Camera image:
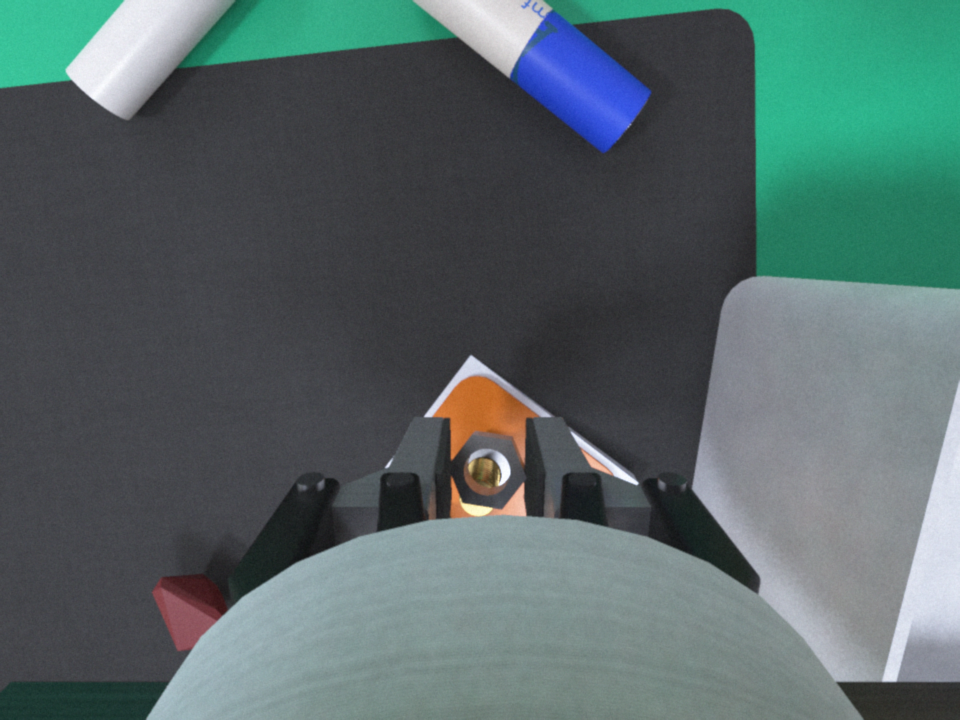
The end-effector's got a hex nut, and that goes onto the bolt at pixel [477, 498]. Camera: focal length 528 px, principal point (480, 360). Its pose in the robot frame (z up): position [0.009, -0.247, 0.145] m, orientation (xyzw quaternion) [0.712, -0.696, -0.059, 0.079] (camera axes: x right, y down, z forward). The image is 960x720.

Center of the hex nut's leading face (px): (489, 465)
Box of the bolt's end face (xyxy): [458, 480, 496, 516]
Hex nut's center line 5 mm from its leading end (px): (488, 469)
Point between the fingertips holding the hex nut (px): (487, 458)
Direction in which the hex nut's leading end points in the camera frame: [0.10, 0.03, 0.99]
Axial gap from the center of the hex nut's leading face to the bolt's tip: 2.2 mm
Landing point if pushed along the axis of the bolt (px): (490, 462)
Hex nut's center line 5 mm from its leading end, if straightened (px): (488, 472)
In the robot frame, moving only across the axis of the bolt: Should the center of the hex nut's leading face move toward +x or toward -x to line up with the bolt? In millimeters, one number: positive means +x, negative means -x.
-9.4
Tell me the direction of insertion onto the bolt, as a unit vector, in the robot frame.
[-0.08, -0.11, -0.99]
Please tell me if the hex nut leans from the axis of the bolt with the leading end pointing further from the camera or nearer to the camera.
Further
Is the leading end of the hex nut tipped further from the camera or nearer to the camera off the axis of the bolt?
Further
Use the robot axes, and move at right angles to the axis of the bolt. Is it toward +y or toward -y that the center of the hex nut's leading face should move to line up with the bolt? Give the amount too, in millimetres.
+y, 3.0 mm
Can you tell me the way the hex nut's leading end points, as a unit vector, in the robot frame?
[-0.22, -0.13, -0.97]
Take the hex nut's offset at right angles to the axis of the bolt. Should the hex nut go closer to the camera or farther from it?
Farther
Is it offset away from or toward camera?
Toward
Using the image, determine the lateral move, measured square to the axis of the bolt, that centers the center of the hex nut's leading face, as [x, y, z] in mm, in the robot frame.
[-9.4, 3.0, 0.4]
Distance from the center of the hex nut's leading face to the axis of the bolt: 9.9 mm
